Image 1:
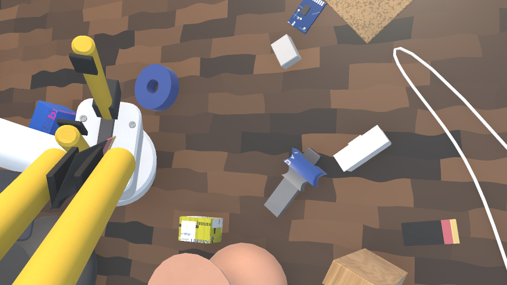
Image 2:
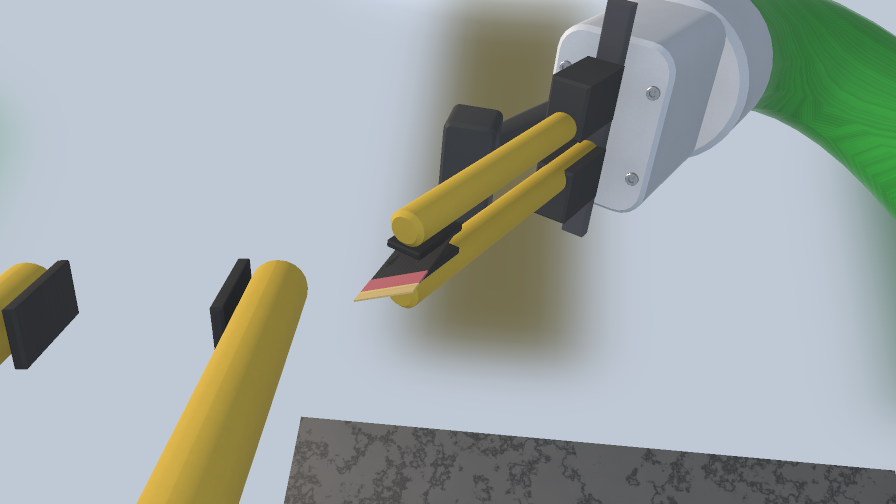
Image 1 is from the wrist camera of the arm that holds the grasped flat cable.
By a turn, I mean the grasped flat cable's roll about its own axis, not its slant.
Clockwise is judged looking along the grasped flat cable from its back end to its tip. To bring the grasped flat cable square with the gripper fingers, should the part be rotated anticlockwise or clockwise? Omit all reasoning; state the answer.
anticlockwise
